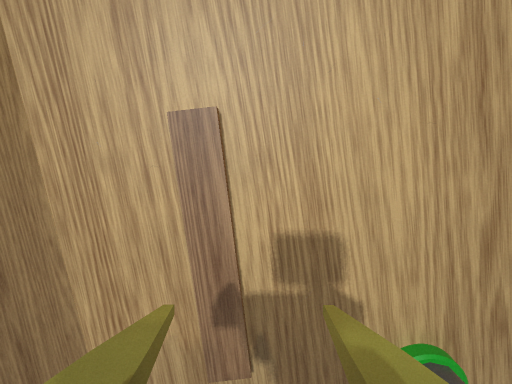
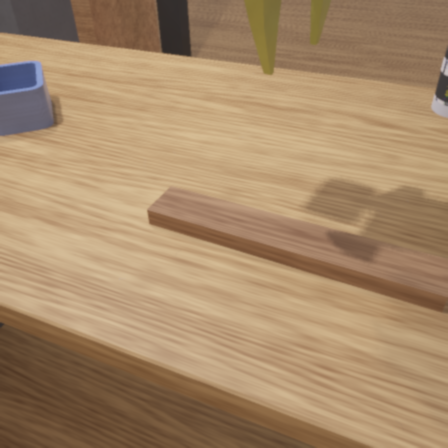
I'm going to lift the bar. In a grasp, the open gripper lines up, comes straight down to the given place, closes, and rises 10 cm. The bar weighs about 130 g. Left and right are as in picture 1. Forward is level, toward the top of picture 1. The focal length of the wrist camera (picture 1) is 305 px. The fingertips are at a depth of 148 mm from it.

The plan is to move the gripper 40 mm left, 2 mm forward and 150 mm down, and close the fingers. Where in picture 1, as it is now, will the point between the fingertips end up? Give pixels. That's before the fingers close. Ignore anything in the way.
(209, 225)

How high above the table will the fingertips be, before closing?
7 mm

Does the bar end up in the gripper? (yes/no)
yes

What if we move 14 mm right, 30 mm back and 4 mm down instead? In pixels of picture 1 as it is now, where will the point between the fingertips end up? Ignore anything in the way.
(276, 358)

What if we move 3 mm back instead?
(249, 314)
